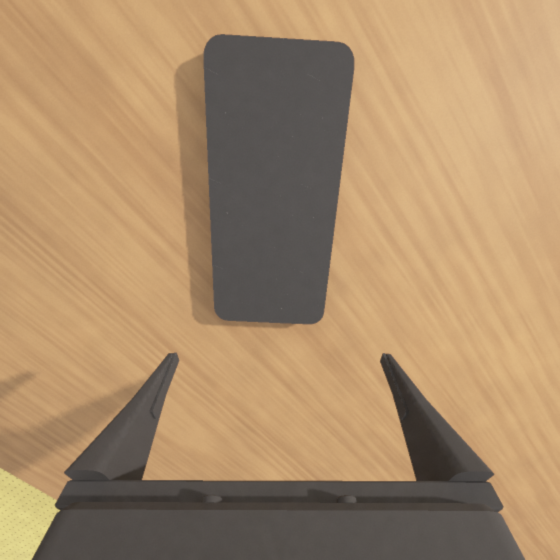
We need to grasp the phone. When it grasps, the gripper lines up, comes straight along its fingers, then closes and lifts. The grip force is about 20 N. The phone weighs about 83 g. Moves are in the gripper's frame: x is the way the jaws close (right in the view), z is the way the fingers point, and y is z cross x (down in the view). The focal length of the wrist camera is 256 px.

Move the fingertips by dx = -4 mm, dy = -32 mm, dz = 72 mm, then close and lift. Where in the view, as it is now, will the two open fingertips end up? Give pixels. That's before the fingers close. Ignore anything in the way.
(199, 225) and (348, 225)

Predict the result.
It's held firmly, and lifts cleanly.

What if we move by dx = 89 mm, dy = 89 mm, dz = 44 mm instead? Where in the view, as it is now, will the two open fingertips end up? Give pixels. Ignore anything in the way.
(334, 382) and (449, 383)

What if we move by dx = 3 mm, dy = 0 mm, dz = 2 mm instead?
(187, 351) and (385, 352)

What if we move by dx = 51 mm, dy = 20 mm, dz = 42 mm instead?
(287, 322) and (432, 322)
